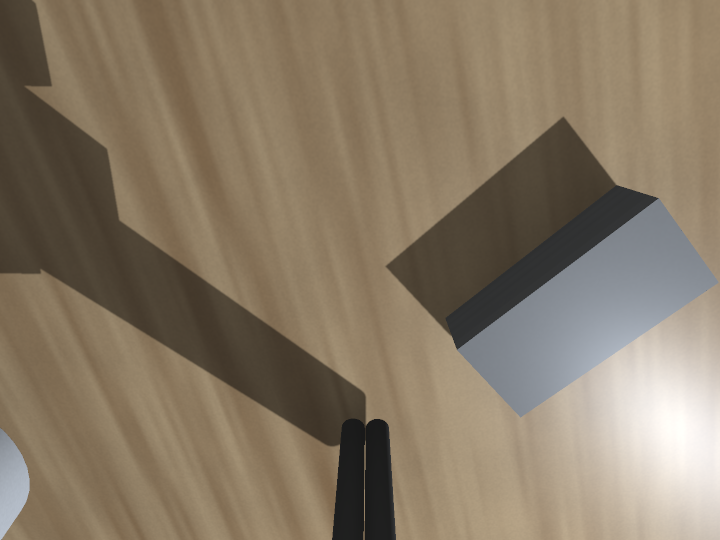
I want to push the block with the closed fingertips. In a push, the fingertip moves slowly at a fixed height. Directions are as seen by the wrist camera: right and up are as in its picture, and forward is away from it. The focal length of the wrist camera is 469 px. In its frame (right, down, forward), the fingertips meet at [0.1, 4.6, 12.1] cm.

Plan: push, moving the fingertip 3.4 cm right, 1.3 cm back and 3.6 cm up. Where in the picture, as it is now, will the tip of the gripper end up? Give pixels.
[511, 312]

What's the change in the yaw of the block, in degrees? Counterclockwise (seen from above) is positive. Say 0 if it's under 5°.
-17
